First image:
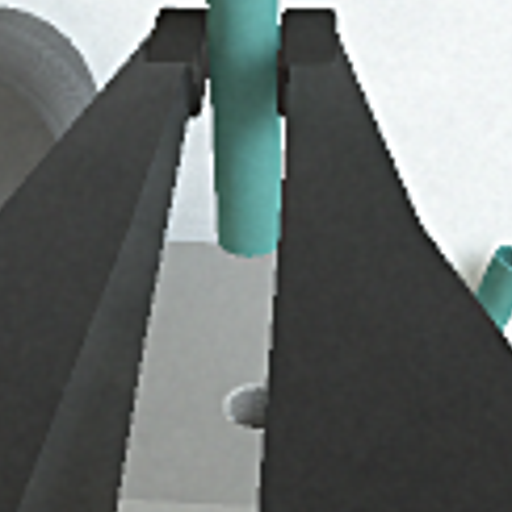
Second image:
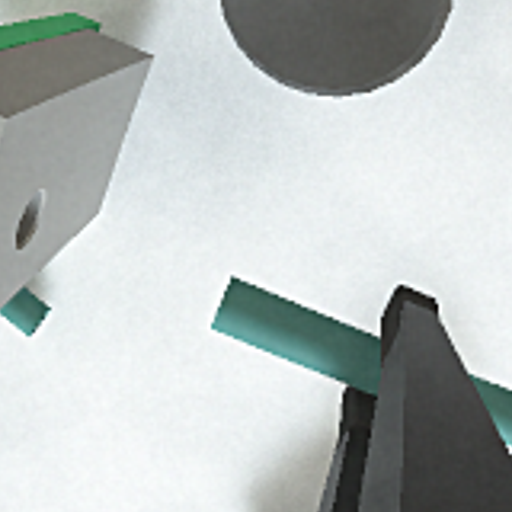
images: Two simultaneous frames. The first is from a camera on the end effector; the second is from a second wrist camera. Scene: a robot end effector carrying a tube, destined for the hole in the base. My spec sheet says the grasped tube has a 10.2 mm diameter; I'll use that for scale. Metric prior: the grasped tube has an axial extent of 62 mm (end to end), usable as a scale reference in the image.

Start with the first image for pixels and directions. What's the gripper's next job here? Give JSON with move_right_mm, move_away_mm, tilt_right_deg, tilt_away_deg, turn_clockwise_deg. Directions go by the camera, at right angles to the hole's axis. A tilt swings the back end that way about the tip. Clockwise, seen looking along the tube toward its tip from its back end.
{"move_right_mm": 0.2, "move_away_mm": -0.1, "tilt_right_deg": 0, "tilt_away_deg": 0, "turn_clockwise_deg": 0}
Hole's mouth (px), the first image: (257, 405)
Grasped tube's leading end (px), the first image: (249, 238)
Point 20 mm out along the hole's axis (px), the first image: (254, 323)
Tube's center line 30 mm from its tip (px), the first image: (244, 71)
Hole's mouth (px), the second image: (31, 219)
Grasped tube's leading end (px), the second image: (221, 302)
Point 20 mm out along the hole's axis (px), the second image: (128, 263)
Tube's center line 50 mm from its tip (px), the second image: (473, 404)
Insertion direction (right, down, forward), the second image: [-0.90, -0.39, -0.19]
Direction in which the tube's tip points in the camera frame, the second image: [-0.90, -0.39, -0.18]
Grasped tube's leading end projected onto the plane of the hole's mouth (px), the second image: (31, 218)
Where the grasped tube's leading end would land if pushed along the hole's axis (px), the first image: (256, 404)
